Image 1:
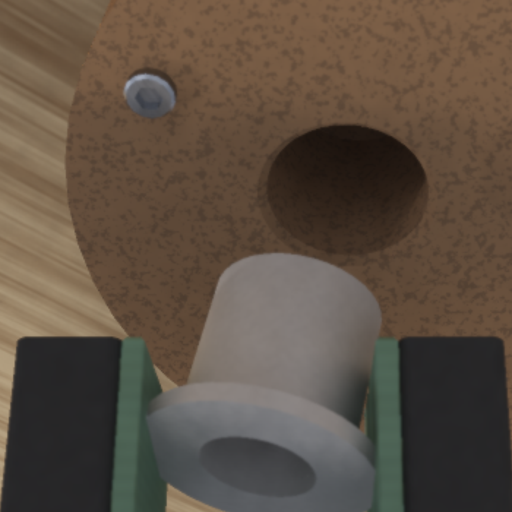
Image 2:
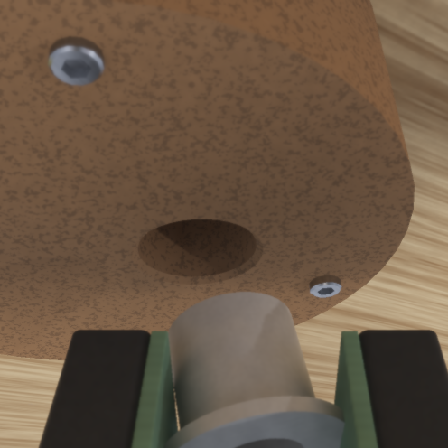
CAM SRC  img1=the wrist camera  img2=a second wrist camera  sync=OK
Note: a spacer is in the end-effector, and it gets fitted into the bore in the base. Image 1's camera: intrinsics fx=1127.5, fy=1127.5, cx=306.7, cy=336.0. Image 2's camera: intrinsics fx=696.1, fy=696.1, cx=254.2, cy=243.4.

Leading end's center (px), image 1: [298, 307]
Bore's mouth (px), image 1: [346, 198]
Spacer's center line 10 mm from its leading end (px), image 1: [278, 383]
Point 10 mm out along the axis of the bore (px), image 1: [341, 254]
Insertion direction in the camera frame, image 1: [0.08, -0.70, 0.71]
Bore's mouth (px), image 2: [197, 254]
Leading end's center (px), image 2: [230, 331]
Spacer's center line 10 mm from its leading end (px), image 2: [243, 392]
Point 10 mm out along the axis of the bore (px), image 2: [200, 311]
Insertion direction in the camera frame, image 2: [-0.08, -0.86, 0.50]
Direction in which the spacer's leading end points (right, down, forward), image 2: [-0.20, -0.74, 0.65]
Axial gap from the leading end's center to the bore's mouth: 15.1 mm
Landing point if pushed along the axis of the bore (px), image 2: [224, 241]
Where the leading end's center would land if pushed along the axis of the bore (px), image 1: [309, 219]
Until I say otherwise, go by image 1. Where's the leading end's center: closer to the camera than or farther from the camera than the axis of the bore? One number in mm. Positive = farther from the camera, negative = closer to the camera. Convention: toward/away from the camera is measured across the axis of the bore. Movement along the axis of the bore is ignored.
3.8
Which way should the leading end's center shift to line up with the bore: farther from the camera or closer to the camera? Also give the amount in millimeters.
3.8 mm closer
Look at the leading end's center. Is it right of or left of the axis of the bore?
Left
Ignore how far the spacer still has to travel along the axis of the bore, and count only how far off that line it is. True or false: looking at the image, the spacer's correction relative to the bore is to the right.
True
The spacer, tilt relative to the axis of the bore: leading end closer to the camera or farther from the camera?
Closer
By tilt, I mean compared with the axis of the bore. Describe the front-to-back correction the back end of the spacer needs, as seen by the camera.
Leaning toward the camera
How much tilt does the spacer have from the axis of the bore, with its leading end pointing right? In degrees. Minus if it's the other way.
6
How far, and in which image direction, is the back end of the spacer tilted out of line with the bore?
6° to the left
